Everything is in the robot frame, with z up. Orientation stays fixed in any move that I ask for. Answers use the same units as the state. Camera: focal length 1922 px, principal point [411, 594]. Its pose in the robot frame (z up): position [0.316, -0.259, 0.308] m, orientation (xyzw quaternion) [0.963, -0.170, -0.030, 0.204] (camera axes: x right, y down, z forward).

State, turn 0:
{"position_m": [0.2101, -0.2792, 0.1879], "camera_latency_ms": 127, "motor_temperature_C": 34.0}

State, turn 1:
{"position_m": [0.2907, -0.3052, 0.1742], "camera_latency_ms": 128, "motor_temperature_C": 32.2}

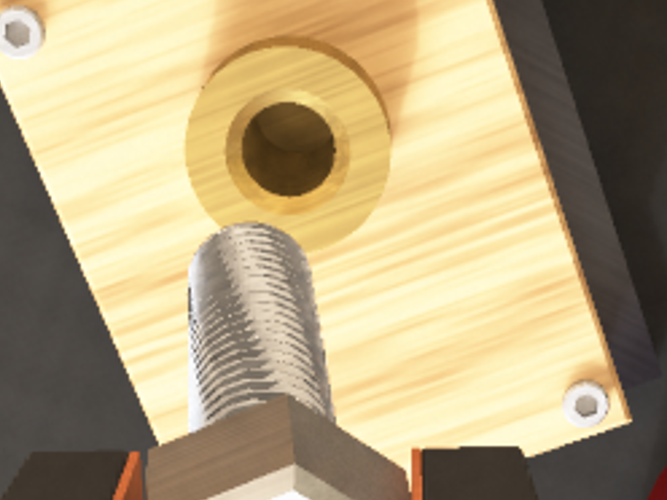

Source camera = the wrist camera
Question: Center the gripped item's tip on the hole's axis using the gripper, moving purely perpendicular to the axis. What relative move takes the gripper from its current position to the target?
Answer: [-0.0012, -0.0028, 0.0000]
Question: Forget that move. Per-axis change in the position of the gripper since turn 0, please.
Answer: [0.0806, -0.0260, -0.0137]
